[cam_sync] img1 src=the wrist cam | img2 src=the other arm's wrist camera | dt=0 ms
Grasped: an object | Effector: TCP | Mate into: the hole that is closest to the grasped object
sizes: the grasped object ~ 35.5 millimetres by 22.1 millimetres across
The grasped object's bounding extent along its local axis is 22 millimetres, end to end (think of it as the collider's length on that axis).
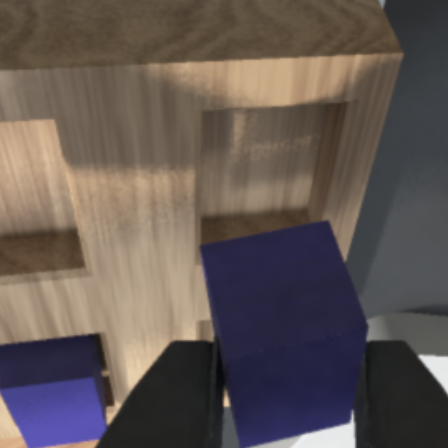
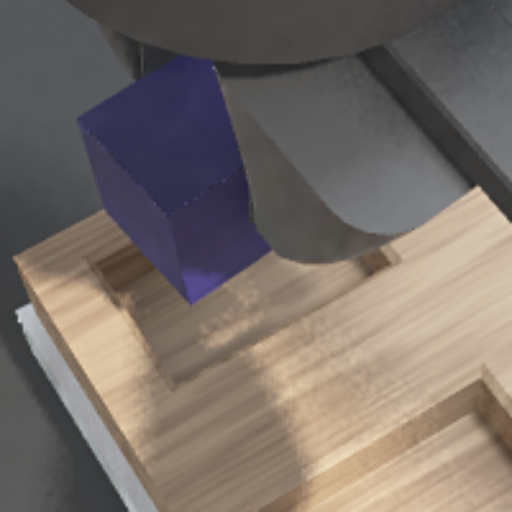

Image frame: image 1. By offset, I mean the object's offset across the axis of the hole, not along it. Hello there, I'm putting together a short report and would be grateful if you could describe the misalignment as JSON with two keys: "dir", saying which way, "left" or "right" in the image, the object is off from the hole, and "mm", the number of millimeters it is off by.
{"dir": "left", "mm": 5.3}
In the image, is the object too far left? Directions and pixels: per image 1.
Yes
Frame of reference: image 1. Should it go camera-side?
No.
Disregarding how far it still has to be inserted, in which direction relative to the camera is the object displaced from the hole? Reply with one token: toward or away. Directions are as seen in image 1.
toward
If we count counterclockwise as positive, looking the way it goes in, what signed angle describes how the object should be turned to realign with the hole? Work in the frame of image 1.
-6.3°
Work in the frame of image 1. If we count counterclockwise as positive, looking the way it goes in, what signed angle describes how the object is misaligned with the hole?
6.3°
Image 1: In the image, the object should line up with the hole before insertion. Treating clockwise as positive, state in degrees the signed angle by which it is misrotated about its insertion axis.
-6.3°
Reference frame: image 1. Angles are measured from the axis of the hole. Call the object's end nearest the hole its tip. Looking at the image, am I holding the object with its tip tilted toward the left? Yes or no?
Yes
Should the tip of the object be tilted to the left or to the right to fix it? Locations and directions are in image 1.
The tip should be tilted to the right.
